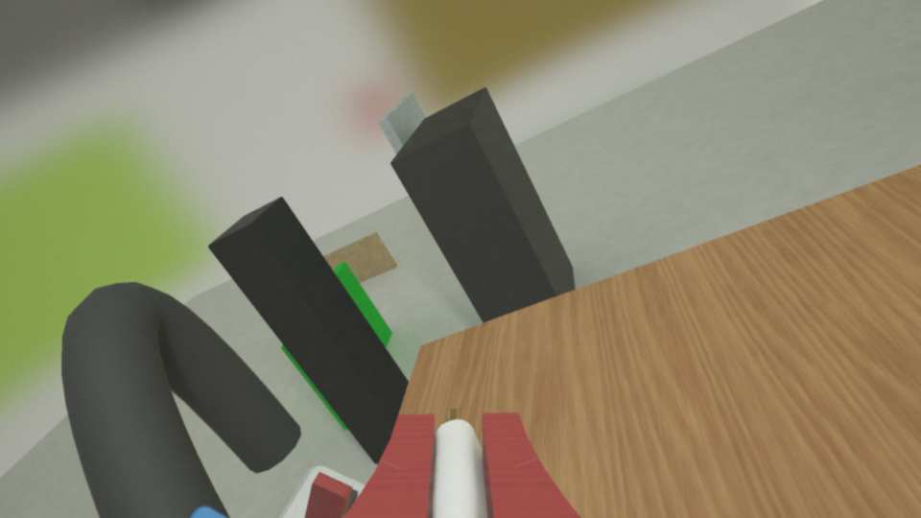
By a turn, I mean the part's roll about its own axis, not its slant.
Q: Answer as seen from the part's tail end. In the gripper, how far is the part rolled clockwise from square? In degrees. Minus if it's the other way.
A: -20
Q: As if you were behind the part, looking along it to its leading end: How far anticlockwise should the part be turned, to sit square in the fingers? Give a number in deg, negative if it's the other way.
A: -20
